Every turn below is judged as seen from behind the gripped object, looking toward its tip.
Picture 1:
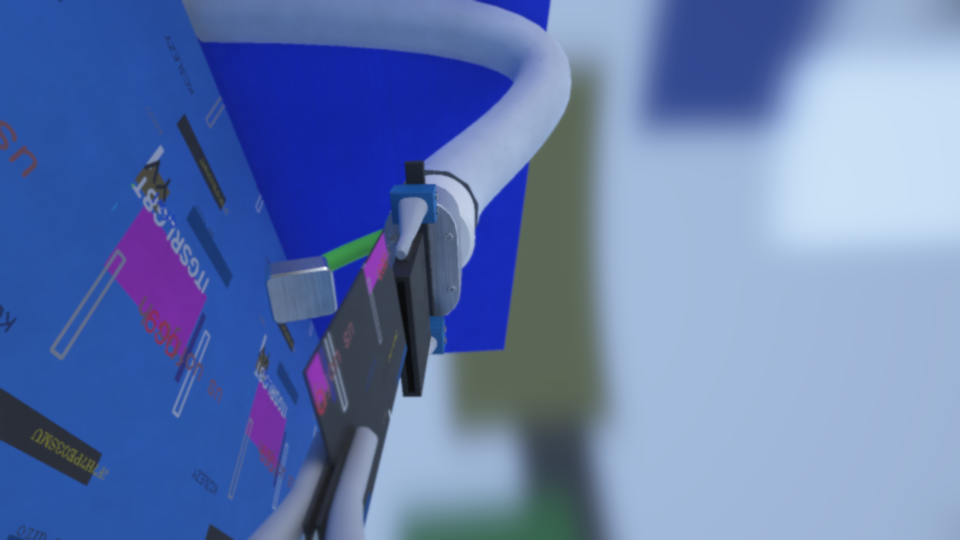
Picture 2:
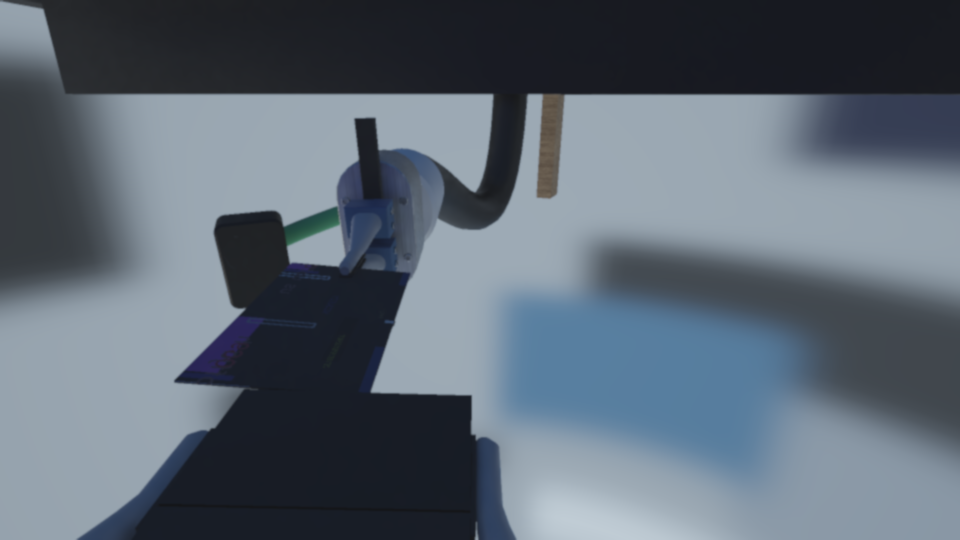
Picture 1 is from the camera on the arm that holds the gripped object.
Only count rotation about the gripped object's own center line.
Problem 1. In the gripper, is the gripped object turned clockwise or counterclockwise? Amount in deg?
Counterclockwise, 6 degrees

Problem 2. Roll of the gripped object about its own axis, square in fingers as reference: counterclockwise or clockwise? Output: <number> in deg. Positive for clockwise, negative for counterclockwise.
-6
